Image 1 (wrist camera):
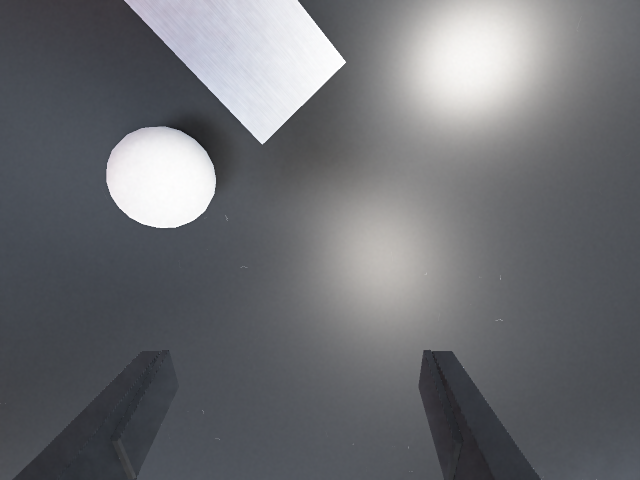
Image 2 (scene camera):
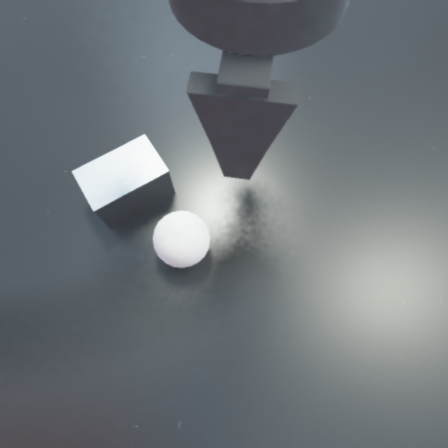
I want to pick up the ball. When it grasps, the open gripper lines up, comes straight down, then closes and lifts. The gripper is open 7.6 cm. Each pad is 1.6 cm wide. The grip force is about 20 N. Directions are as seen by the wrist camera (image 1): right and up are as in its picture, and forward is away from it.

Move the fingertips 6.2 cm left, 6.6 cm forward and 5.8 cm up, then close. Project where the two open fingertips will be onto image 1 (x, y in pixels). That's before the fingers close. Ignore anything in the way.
(103, 202) and (255, 200)

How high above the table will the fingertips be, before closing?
1.4 cm

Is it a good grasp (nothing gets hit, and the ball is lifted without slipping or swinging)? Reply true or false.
true
